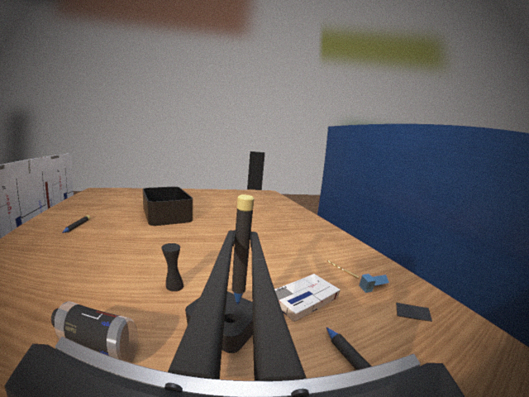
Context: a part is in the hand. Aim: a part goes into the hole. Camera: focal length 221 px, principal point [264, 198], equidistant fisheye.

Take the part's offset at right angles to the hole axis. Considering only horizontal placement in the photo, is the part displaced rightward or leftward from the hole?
It's displaced rightward.

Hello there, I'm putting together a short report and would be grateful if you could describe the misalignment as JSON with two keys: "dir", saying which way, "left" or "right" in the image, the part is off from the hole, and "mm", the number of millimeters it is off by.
{"dir": "right", "mm": 6.0}

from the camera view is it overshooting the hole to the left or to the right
to the right

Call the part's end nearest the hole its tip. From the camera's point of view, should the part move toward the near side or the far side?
Toward the near side.

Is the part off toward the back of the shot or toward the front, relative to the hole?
Toward the back

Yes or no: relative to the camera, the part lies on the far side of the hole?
Yes
